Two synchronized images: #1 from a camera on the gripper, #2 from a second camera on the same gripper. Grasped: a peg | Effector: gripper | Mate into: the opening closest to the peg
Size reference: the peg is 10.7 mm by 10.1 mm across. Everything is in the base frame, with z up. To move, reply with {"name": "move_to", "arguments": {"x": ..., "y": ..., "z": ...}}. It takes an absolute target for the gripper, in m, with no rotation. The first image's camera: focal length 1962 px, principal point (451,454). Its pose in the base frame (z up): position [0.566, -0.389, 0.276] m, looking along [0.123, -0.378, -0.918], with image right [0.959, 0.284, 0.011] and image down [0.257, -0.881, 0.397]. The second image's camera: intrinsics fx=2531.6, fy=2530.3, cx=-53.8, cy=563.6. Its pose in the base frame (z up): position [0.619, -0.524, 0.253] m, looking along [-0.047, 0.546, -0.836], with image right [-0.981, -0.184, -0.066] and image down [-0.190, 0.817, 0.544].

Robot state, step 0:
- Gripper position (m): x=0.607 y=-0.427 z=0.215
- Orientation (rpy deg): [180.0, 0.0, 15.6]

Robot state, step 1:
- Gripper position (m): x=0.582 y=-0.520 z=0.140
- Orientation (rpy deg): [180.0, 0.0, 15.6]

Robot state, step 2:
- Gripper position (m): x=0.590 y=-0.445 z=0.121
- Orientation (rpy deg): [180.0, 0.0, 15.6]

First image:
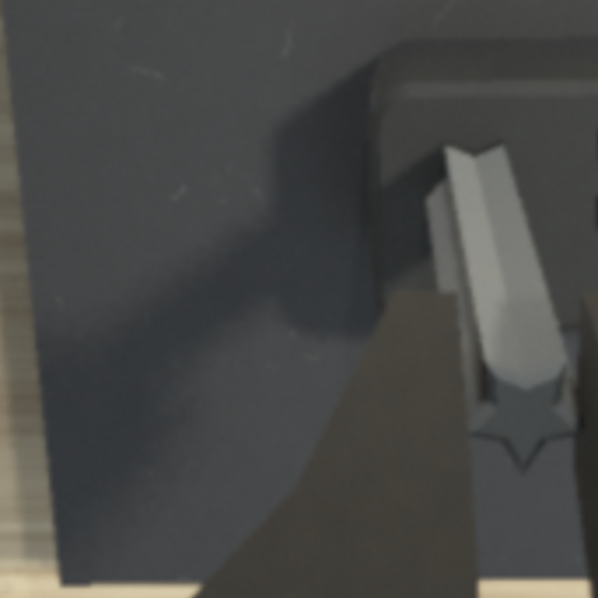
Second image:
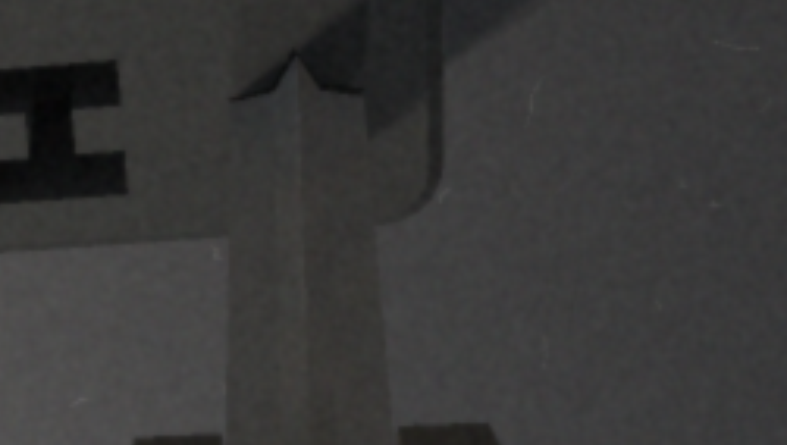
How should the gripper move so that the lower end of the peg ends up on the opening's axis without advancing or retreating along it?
{"name": "move_to", "arguments": {"x": 0.590, "y": -0.445, "z": 0.121}}
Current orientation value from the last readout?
[180.0, 0.0, 15.6]
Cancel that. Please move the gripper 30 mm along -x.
{"name": "move_to", "arguments": {"x": 0.560, "y": -0.445, "z": 0.121}}
